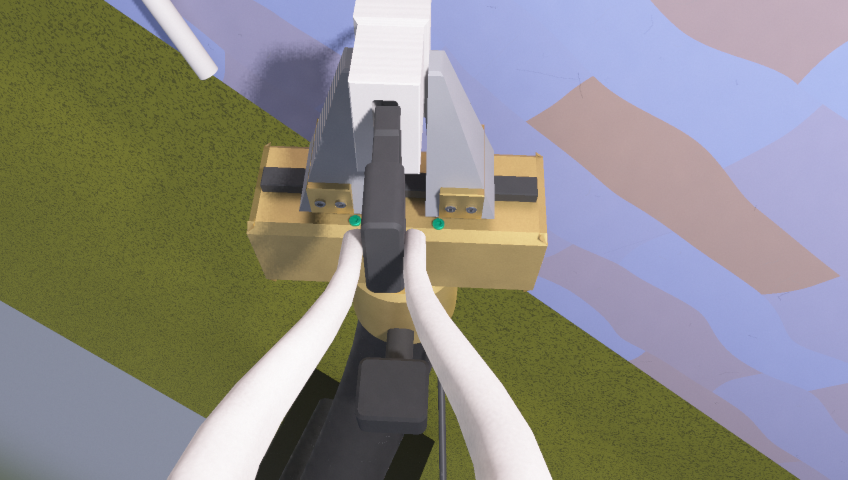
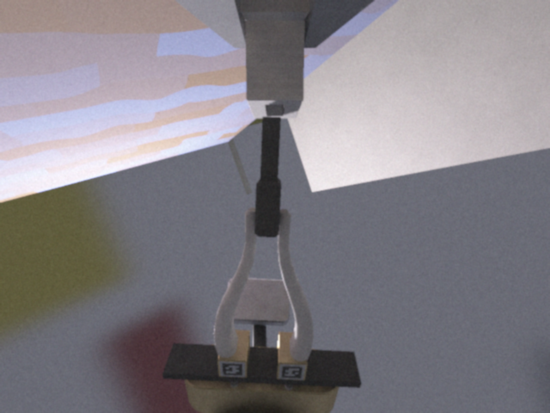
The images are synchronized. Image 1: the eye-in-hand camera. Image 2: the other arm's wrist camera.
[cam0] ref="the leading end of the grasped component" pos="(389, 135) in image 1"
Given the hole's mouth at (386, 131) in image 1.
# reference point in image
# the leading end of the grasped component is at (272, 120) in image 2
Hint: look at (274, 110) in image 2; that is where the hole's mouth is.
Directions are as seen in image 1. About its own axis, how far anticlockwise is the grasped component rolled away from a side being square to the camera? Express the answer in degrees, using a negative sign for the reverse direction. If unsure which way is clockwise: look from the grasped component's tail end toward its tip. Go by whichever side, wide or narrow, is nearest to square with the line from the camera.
4
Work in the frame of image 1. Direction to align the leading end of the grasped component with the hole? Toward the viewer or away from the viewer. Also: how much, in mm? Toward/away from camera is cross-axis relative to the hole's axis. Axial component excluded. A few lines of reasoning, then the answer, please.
Image 1: tip at (389, 135), hole at (386, 131)
Image 2: tip at (272, 120), hole at (274, 110)
Let g be the gap along the axis, d the offset away from image 1's camera, and s the offset to the right in image 1
s ≈ 1.0 mm
In image 1 it looks 0.9 mm out along the axis: 0.7 g + 0.72 d = 0.9
In image 2 it looks 3.7 mm out along the axis: 0.98 g - 0.19 d - 0.02 s = 3.7
Solving: g = 3.4 mm, d = -2.1 mm
Final answer: away, 2.1 mm
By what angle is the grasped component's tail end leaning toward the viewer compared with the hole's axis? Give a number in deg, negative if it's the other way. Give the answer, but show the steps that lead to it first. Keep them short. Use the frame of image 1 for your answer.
Tip at (389, 135)
30 mm back along its center line: (385, 209)
If it were straight, that would be at (380, 213)
The difference has a component of 3.9 px toward the viewer
At about 2.35 px/mm, that's 3.9 / 2.35 = 1.7 mm
Its tail end leans asin(1.7 / 30) = 3° that way, so its tip points away from the viewer
Final answer: 3
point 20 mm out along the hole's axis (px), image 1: (380, 180)
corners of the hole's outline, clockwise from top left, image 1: (371, 99), (398, 100), (399, 160), (375, 159)
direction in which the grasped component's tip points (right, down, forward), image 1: [0.00, -0.76, 0.65]
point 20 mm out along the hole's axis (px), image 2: (274, 159)
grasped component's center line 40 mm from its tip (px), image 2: (268, 212)
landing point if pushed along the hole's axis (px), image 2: (272, 111)
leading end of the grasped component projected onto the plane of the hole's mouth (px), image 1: (390, 127)
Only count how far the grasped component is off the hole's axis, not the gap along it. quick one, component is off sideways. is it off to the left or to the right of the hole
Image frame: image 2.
to the left
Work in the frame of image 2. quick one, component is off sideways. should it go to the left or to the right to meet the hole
to the right
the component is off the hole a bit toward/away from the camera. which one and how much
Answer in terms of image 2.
away, 1.9 mm
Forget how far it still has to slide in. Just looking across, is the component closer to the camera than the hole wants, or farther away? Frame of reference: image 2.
farther away
